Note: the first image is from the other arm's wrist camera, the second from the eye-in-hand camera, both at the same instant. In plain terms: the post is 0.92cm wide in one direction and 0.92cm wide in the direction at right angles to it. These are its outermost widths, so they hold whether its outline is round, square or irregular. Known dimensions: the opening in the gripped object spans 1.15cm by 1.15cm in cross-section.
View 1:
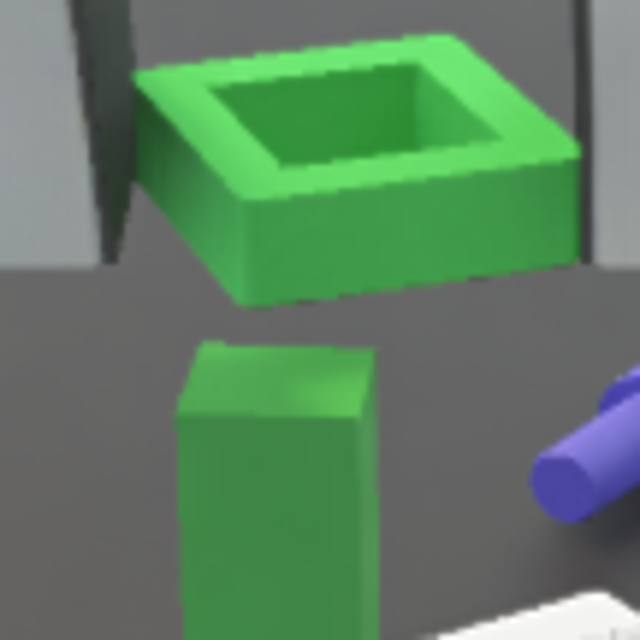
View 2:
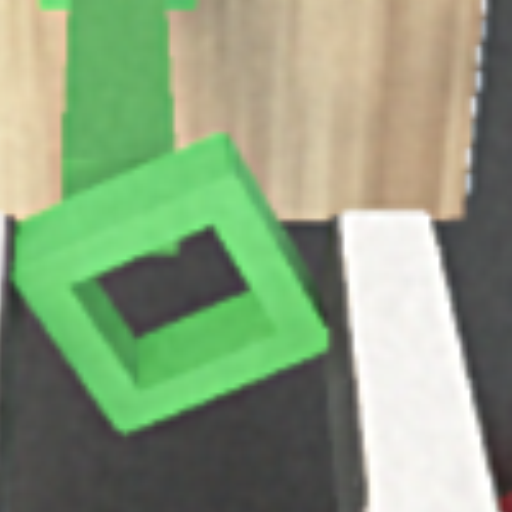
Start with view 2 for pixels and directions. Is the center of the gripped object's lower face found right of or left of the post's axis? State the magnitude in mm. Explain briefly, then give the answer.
Leading end at (169, 259), post at (119, 206)
Gap along the axis ≈ 8.6 mm
Pushed straight on, it lands at (165, 197)
Its miss has a component of 46.9 px right
Scale that way ≈ 12.49 px/mm
Offset = 46.9 / 12.49 = 3.8 mm
Answer: 3.8 mm right

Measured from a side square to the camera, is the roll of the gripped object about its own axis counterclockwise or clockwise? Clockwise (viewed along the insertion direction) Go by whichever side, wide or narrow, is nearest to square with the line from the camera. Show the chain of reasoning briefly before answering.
Across its leading end, its midline runs from (64, 304) to (276, 213)
Square to the camera, that would run from (52, 273) to (286, 246)
So it's rolled about 21° counterclockwise
Answer: Counterclockwise

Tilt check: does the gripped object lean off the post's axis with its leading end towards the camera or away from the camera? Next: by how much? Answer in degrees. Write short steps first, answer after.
Leading end at (169, 259)
10 mm back along its center line: (179, 348)
If it were straight, that would be at (173, 342)
The difference has a component of 6.4 px away from the camera
At about 11.47 px/mm, that's 6.4 / 11.47 = 0.6 mm
Its back end leans asin(0.6 / 10) = 3° that way, so its leading end points towards the camera
Answer: 3° towards

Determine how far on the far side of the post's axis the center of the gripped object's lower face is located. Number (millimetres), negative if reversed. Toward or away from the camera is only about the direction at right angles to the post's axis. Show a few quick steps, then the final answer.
View 2: leading end at (169, 259), post at (119, 206)
View 1: leading end at (349, 220), post at (277, 380)
Let g be the gap along the axis, d the offset away from view 2's camera, and s the offset to the right in view 2
s ≈ 3.8 mm
In view 2 it looks 4.0 mm out along the axis: 0.55 g + 0.84 d - 0.02 s = 4.0
In view 1 it looks 8.0 mm out along the axis: 0.92 g - 0.39 d - 0.04 s = 8.0
Solving: g = 8.5 mm, d = -0.7 mm
Answer: -0.7

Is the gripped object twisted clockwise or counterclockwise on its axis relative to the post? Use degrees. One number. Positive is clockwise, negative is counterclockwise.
-26

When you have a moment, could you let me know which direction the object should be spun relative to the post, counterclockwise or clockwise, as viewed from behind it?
Clockwise

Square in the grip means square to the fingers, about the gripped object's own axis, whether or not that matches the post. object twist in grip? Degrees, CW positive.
-26°
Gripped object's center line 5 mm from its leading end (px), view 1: (352, 129)
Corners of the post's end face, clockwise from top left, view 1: (200, 344), (375, 348), (359, 418), (175, 412)
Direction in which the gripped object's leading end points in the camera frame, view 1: [0.02, 0.91, 0.41]
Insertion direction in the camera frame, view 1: [0.05, 0.94, 0.35]
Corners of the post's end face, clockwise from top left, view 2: (60, 158), (177, 157), (176, 253), (63, 255)
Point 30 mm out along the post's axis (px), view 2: (121, 464)
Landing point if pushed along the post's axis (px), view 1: (352, 376)

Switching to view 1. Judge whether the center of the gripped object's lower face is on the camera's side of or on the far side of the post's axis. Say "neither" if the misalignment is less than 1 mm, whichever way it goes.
neither

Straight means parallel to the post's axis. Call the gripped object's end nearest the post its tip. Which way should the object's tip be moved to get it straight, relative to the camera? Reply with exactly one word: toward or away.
toward

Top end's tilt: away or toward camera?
toward
